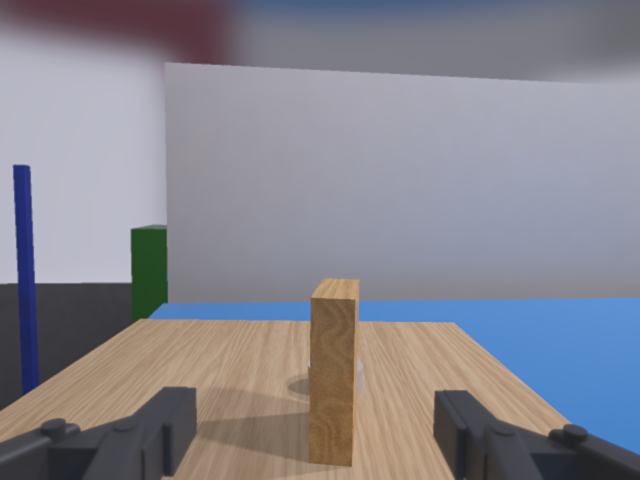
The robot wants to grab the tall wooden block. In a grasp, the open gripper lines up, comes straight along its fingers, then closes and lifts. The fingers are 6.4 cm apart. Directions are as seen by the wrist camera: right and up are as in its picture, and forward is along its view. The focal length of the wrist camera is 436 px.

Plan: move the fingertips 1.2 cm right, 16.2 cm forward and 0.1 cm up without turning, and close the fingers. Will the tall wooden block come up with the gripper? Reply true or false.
true

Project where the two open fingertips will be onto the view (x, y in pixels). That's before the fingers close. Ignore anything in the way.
(286, 310) and (386, 312)
